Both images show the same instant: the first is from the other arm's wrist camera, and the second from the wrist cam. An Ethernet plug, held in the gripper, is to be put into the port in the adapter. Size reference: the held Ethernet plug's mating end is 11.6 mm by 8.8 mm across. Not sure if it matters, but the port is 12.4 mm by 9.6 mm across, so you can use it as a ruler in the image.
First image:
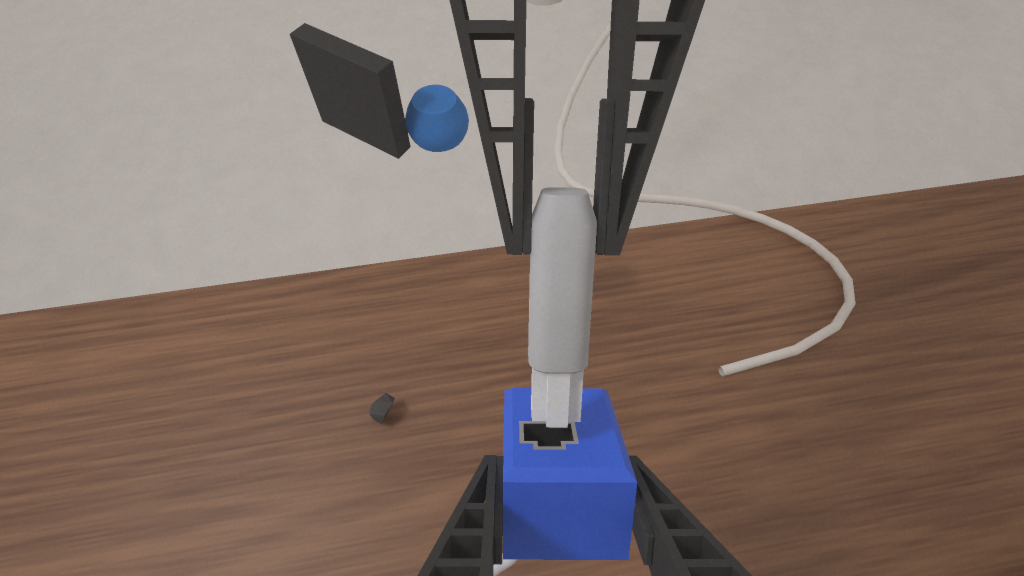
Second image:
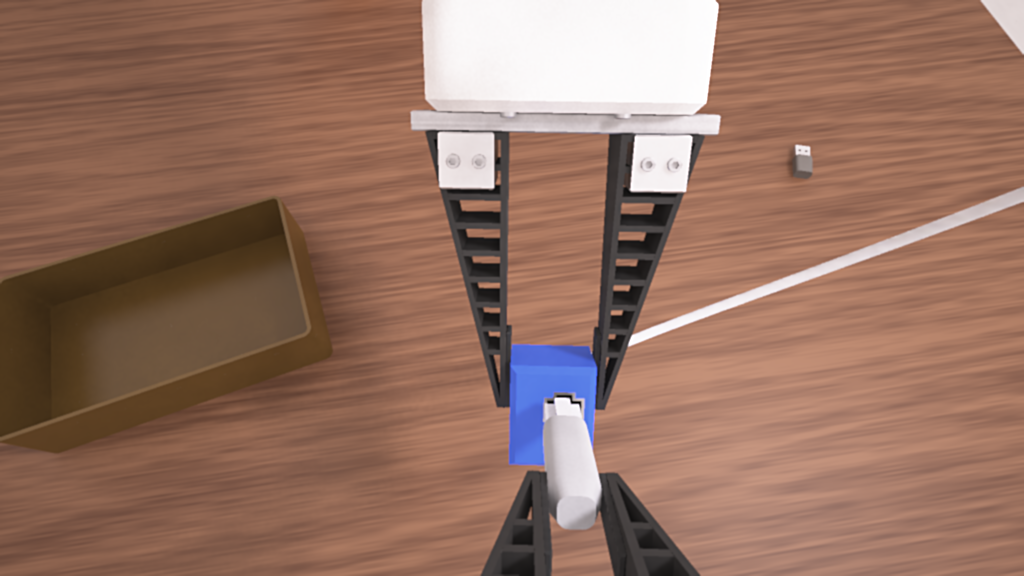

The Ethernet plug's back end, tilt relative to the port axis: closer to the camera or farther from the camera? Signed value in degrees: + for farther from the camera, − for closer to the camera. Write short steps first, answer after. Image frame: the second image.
If it were straight, the Ethernet plug would be seen about 26° from end-on
It's seen about 26° from end-on
Its back end leans 26 - 26 = 0°
Answer: 0
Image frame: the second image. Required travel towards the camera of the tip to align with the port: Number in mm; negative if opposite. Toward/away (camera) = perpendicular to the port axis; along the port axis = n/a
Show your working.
The second image: tip at (561, 412), port at (563, 410)
The first image: tip at (555, 414), port at (548, 432)
Let g be the gap along the axis, d the offset away from the second image's camera, and s the offset to the right in the second image
s ≈ -0.9 mm
In the second image it looks 0.7 mm out along the axis: 0.43 g + 0.9 d = 0.7
In the first image it looks 4.2 mm out along the axis: 0.81 g + 0.56 d - 0.16 s = 4.2
Solving: g = 6.7 mm, d = -2.4 mm
Answer: -2.4
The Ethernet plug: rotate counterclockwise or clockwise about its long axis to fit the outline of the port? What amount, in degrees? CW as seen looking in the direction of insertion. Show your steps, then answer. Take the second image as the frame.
Across its tip, its midline runs from (544, 412) to (578, 413)
Matched to the port, that would run from (544, 412) to (578, 413)
So it's rolled about 0°
Answer: 0°
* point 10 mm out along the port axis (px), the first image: (549, 398)
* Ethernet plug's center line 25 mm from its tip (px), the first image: (559, 321)
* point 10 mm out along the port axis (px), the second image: (565, 423)
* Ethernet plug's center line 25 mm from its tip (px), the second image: (567, 450)
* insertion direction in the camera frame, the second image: [0.02, -0.22, 0.98]
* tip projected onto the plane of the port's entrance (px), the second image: (560, 404)
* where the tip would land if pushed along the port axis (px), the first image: (554, 437)
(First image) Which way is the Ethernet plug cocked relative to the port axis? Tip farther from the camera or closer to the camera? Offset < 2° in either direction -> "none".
none
